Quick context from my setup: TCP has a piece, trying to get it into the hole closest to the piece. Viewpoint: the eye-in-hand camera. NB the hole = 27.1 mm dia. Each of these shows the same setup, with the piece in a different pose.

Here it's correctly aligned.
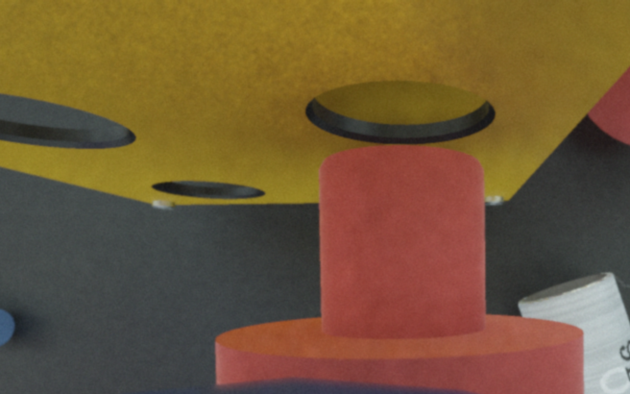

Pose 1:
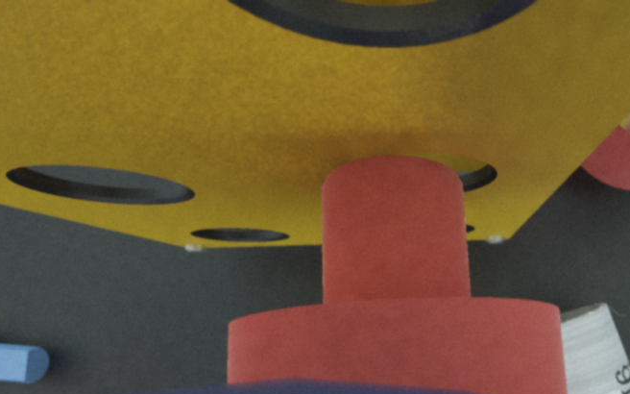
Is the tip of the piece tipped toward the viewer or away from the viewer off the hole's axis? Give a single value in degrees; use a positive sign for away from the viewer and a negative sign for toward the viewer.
+8

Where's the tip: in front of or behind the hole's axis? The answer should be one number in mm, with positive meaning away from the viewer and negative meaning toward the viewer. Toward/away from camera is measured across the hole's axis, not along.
-2.2

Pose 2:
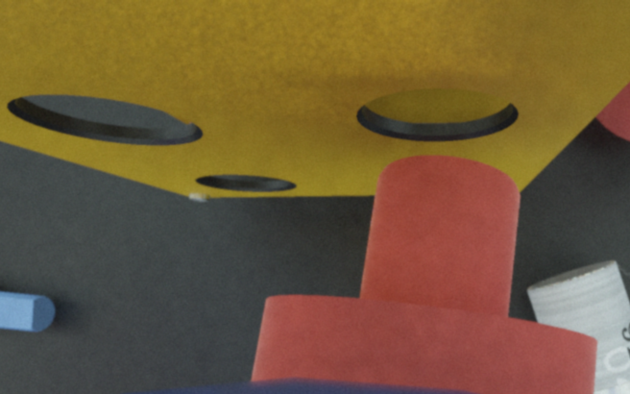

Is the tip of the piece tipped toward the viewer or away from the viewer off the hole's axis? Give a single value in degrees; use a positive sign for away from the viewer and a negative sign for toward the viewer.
+11

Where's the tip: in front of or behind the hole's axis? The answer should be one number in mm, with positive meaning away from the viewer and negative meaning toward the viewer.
-1.0

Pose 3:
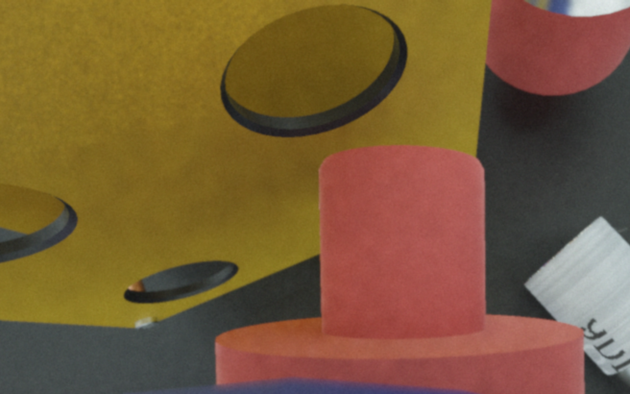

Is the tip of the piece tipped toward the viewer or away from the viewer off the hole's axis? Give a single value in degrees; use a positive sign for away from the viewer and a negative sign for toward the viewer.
-10

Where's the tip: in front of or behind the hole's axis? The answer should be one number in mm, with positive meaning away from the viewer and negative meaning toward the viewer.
+3.6

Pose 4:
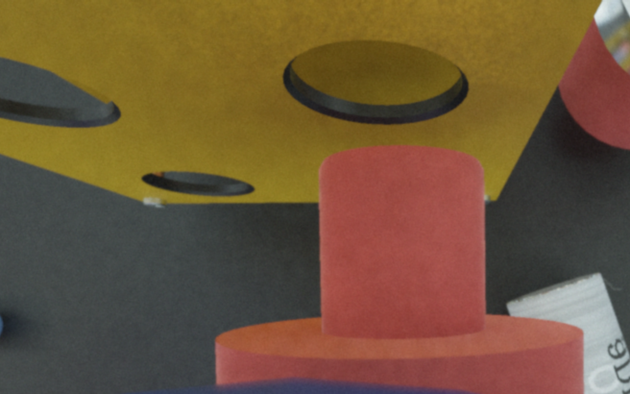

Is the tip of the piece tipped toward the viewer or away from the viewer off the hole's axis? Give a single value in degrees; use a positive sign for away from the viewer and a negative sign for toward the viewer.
-3

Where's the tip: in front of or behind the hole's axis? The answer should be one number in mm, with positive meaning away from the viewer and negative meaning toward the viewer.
-1.7
